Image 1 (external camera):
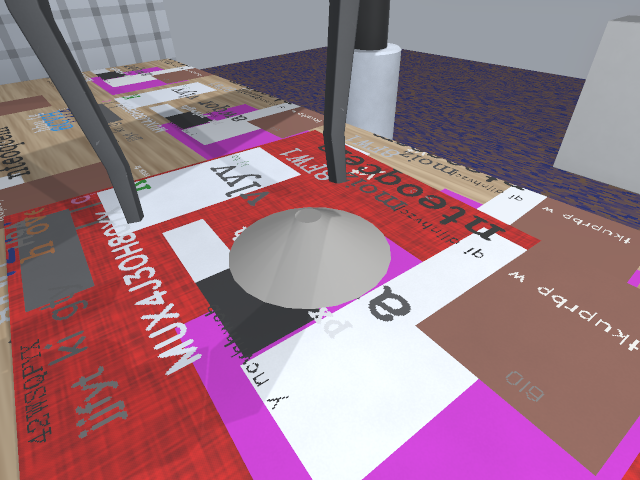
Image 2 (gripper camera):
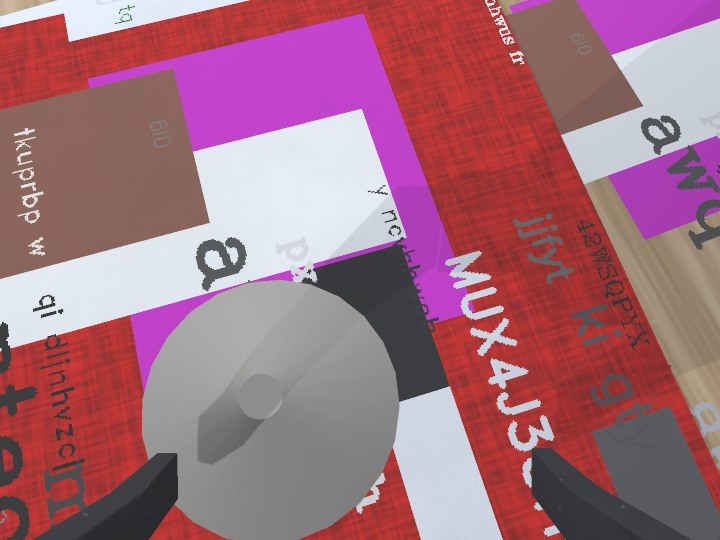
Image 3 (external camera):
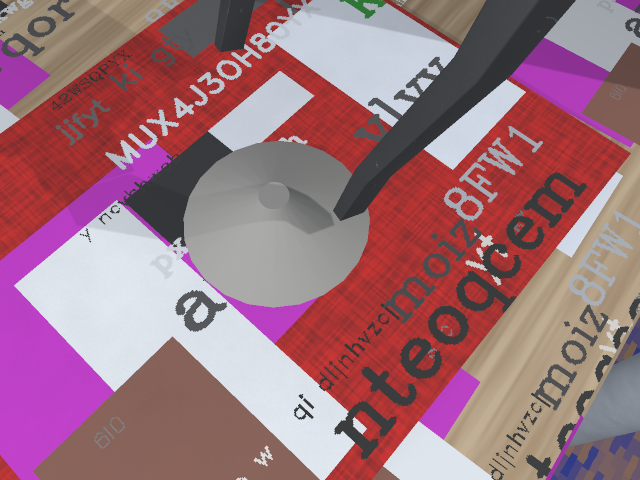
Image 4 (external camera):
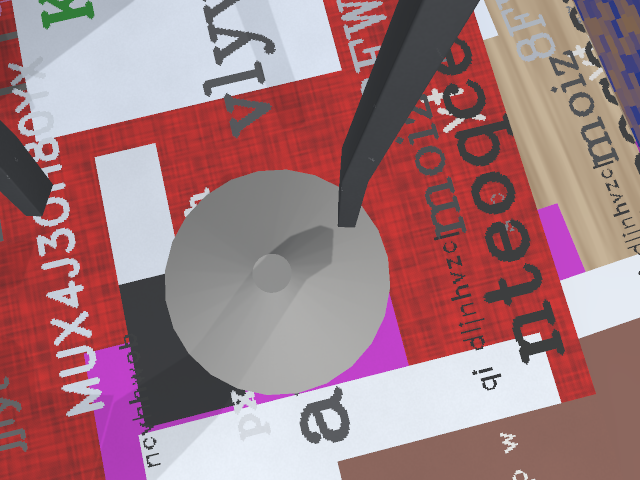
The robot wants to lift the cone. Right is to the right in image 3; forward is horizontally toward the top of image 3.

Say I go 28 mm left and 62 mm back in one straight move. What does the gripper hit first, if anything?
Nothing
